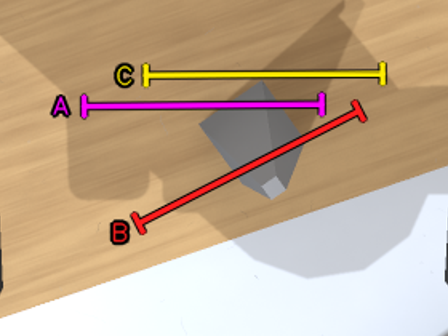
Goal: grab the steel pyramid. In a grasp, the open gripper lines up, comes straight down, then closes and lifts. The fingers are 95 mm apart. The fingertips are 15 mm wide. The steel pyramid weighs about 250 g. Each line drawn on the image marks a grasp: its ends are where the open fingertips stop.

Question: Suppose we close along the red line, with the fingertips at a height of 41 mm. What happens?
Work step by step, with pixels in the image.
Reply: Open fingertips: [138, 223] and [359, 111]
Way in: clear.
The fingers overlap it by 25 mm from their tips.
Width at the pads: 17 mm
Once gripped, the pads press on it about 10° from head-on.
Weight: about 250 g
Center of mass: [257, 146], 1 mm horizontally from the middle of where it's gripped
The pads can hold that.
Answer: It's held firmly, and lifts cleanly.
